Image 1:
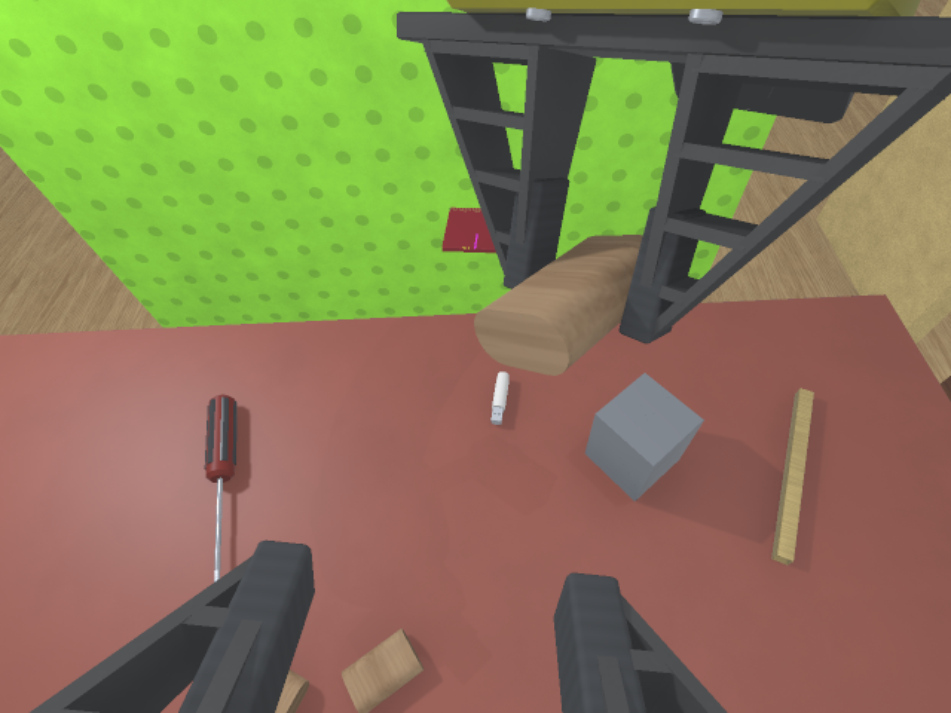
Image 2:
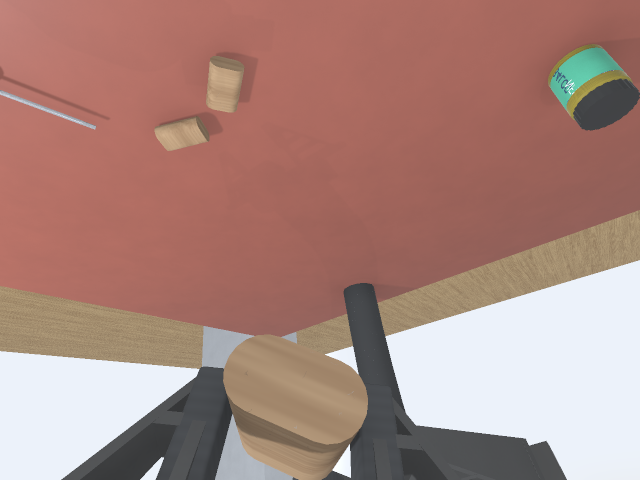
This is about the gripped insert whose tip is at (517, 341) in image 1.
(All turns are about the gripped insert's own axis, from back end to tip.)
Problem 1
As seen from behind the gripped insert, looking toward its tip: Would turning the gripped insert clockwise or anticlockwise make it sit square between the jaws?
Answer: Anticlockwise

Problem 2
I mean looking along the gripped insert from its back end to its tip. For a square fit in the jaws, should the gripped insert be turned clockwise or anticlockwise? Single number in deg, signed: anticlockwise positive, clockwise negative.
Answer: 16
